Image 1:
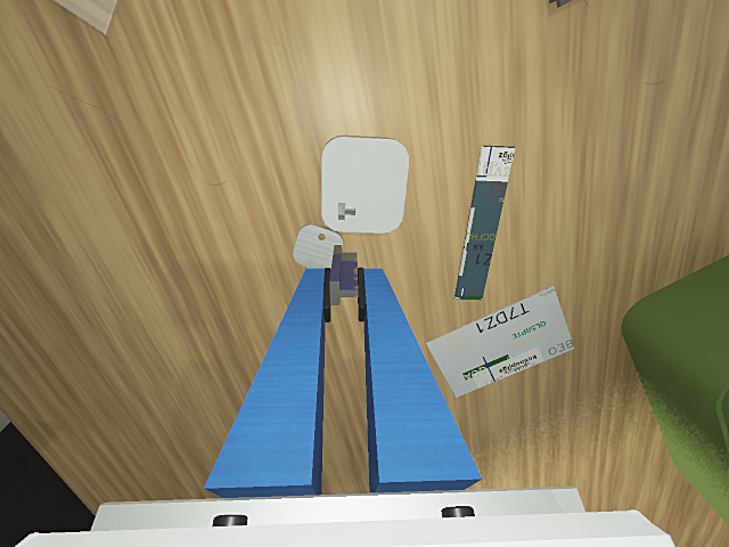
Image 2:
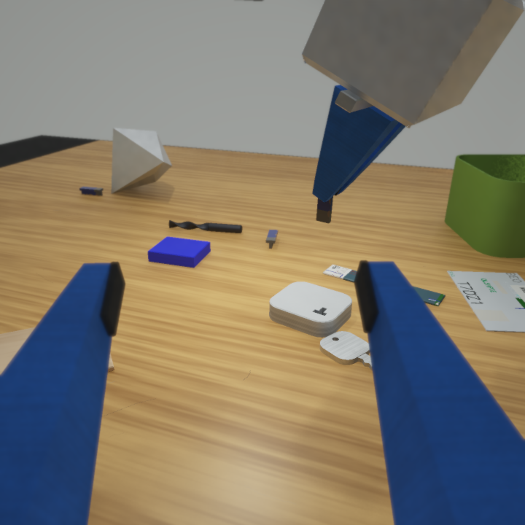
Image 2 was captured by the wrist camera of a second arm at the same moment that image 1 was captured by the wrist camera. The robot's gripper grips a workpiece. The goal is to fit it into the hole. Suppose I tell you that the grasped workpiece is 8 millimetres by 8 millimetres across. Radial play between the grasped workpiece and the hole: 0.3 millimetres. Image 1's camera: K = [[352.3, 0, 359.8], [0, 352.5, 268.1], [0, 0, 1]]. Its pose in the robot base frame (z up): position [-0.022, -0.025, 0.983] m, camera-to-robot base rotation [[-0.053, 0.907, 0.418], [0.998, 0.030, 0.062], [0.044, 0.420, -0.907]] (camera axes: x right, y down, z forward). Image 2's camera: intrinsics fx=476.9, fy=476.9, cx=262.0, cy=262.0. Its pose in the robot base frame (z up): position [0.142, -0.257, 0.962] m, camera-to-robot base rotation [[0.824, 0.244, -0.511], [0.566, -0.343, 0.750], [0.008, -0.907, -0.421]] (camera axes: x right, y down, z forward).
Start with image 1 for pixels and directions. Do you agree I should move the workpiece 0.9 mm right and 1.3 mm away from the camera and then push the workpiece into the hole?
Not yet. Turn the workpiece 2 degrees clockwise, as seen from its tail end. Then make that move, and guide it straight in.
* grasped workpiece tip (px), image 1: [345, 255]
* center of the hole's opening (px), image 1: [346, 211]
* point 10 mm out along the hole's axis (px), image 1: [346, 217]
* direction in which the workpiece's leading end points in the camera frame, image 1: [-0.02, -0.45, 0.89]
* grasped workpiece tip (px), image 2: [325, 219]
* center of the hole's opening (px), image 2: [321, 310]
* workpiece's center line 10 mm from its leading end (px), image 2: [326, 203]
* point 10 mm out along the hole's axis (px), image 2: [322, 296]
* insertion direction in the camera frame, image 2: [-0.01, 0.91, 0.42]
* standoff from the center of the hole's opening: 60.5 mm
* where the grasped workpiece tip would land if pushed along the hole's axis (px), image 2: [319, 310]
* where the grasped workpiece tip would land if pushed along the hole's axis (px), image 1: [345, 209]
